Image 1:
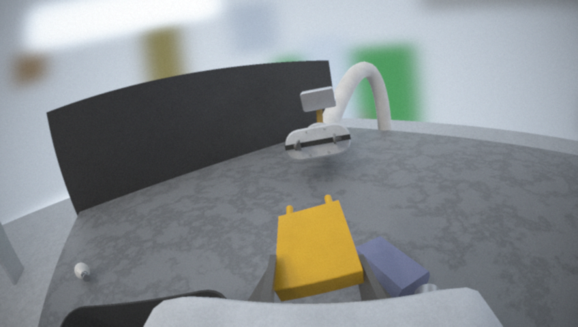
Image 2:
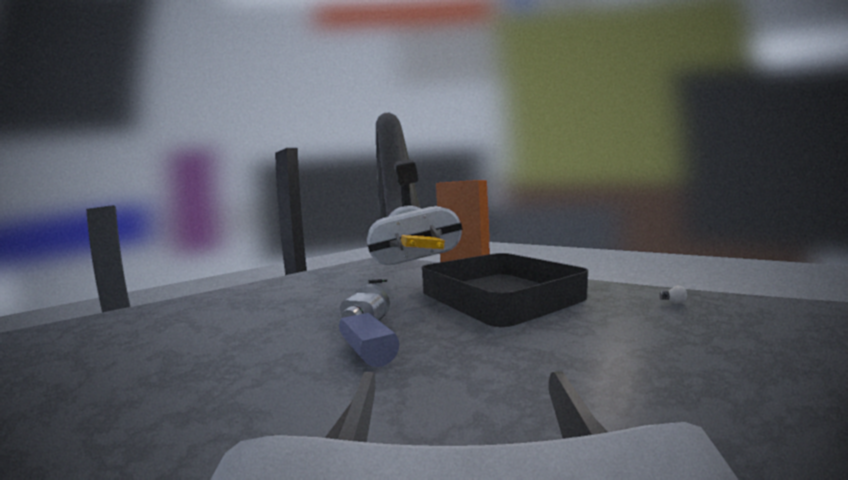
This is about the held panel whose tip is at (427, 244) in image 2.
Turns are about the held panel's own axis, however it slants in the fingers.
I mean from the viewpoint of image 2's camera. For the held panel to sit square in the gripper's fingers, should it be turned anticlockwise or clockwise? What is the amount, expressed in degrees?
Anticlockwise, 18°
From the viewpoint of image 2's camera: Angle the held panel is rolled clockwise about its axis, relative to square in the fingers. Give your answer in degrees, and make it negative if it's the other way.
18
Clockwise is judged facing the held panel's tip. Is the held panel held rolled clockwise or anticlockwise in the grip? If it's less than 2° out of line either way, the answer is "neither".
Clockwise
